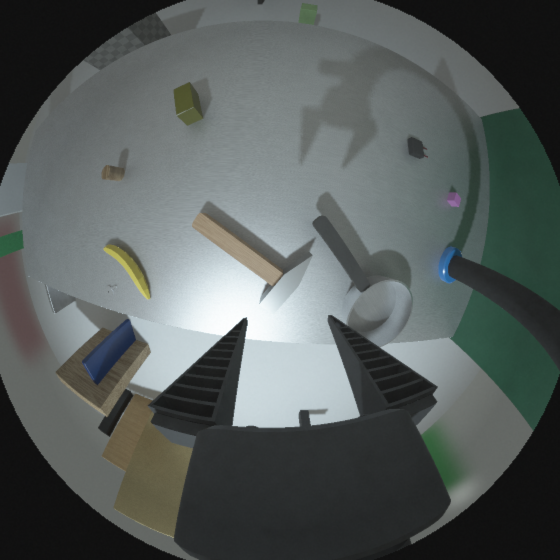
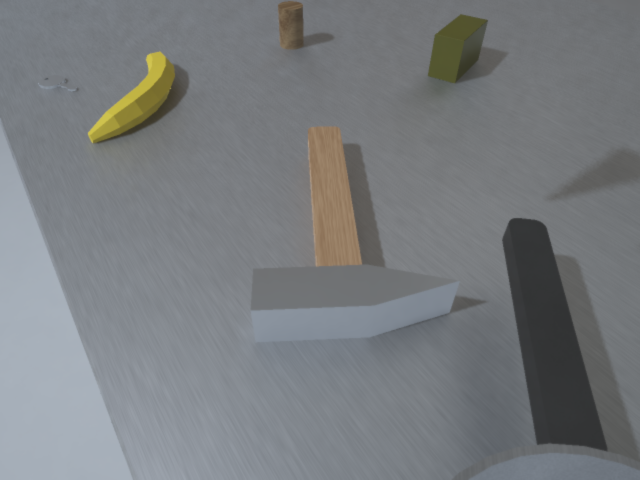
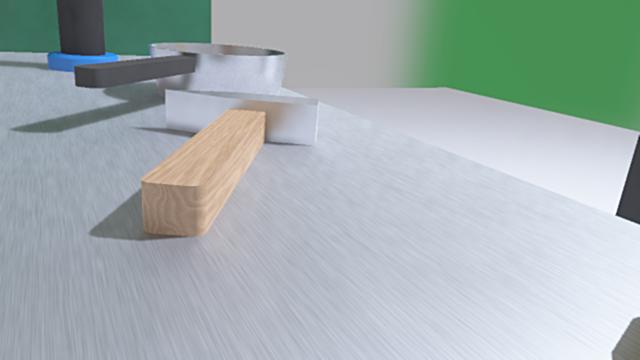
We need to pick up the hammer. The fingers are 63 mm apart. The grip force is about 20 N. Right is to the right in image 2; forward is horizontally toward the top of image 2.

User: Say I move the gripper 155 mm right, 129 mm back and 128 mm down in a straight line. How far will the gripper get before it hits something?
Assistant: All the way
